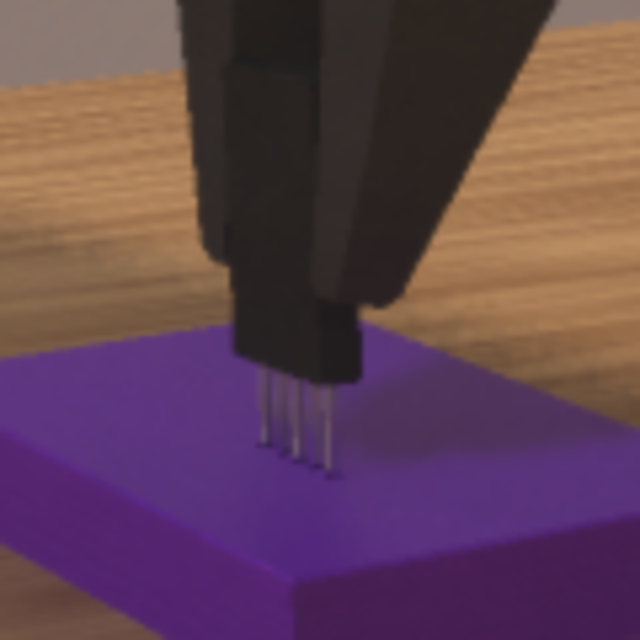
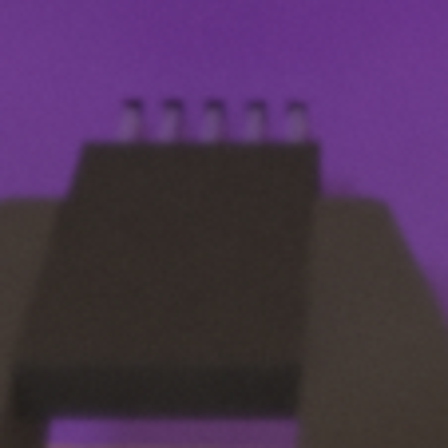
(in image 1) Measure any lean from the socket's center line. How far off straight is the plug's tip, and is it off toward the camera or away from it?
2°, toward the camera
